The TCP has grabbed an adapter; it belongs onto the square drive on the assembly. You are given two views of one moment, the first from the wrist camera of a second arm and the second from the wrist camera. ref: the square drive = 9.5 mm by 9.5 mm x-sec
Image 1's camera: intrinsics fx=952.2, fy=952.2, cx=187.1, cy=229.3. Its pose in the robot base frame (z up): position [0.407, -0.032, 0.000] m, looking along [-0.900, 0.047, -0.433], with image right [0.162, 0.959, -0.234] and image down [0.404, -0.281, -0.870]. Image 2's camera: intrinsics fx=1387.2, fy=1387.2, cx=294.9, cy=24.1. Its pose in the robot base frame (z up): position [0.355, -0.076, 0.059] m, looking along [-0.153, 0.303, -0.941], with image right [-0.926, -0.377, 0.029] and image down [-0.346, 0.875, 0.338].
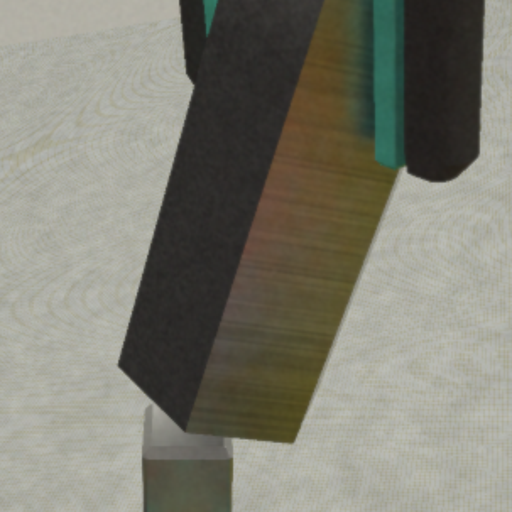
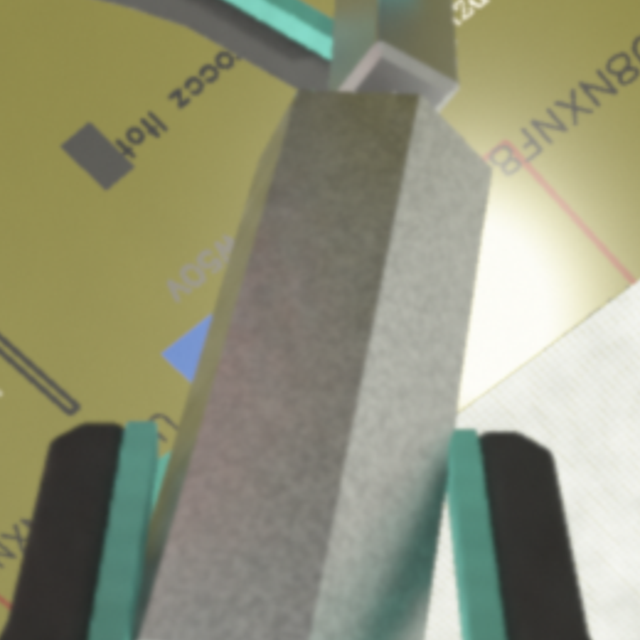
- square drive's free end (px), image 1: (187, 423)
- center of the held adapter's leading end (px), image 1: (219, 380)
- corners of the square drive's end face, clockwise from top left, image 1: (151, 402), (223, 402), (225, 446), (149, 446)
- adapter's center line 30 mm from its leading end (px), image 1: (307, 116)
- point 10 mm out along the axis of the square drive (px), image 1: (187, 343)
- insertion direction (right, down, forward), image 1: [0.00, 0.91, 0.41]
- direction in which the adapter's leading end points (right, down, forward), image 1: [-0.25, 0.87, 0.41]
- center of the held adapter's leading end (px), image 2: (373, 161)
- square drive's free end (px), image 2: (392, 102)
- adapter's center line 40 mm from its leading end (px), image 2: (281, 574)
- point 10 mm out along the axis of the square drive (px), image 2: (392, 167)
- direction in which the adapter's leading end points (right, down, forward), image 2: [0.21, -0.69, 0.70]
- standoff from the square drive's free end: 5 mm
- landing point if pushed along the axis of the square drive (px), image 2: (374, 126)
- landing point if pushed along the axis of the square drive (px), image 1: (219, 423)

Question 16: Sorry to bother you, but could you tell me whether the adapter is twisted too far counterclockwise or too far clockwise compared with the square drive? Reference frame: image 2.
Counterclockwise

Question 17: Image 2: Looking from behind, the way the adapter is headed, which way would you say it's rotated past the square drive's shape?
Counterclockwise.

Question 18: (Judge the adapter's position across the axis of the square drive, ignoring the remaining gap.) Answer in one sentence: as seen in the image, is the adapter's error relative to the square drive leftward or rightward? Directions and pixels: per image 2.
Its error is leftward.

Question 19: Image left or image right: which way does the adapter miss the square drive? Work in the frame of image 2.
Image left

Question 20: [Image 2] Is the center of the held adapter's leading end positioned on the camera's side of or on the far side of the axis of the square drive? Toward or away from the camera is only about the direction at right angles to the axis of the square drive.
far side

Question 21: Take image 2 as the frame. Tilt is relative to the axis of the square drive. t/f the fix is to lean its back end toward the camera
true

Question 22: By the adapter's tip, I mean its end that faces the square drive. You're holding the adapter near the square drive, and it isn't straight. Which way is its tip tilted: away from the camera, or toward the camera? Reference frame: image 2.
toward

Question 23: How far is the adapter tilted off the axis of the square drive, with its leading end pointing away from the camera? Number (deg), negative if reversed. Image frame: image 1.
+1

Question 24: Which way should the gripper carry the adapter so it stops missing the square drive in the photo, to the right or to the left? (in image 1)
It should carry it to the left.

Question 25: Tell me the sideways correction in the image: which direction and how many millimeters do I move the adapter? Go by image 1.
Left, 3 mm

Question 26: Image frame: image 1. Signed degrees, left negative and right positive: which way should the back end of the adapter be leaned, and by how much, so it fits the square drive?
-15°

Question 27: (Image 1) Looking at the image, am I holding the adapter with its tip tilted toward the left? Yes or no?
Yes
